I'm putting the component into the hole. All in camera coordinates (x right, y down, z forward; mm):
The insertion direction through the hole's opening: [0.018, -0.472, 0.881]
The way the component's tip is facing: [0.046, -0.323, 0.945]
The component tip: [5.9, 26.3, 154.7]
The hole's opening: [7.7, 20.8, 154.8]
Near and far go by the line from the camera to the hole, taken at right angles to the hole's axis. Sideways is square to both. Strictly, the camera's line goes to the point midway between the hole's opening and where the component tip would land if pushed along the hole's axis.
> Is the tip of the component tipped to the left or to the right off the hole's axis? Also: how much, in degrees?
Right, 1°
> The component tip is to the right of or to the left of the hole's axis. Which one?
Left
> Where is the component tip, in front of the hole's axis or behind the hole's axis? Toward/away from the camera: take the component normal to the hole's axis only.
Behind
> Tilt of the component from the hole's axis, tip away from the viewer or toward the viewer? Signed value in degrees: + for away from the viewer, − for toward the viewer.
9
